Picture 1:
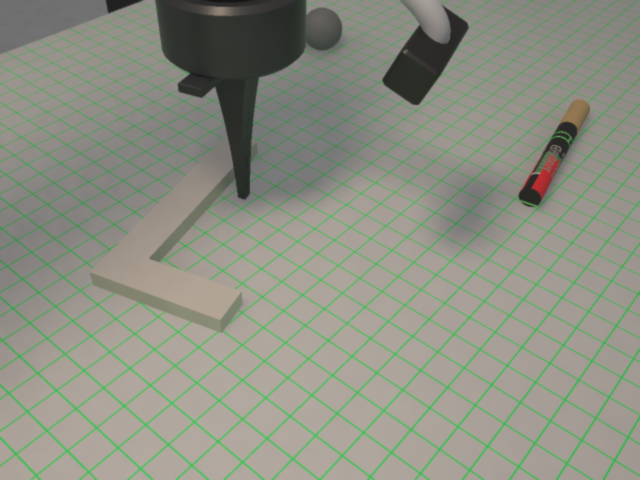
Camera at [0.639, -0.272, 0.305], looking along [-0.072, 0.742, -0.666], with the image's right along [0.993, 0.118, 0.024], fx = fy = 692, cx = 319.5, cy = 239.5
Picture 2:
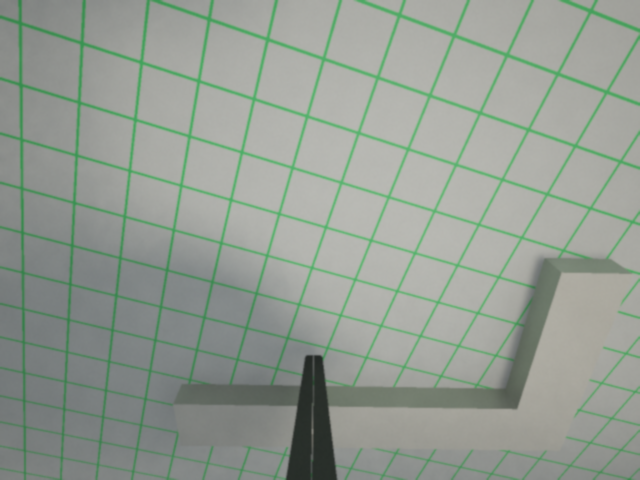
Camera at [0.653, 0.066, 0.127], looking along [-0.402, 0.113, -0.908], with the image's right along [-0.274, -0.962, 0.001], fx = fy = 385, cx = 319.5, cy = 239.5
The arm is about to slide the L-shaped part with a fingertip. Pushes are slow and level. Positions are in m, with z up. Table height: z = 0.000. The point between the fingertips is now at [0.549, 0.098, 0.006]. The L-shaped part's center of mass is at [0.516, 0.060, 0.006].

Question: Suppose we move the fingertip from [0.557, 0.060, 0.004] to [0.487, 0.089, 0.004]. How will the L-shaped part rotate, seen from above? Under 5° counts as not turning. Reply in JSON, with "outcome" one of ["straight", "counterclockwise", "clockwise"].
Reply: {"outcome": "counterclockwise"}
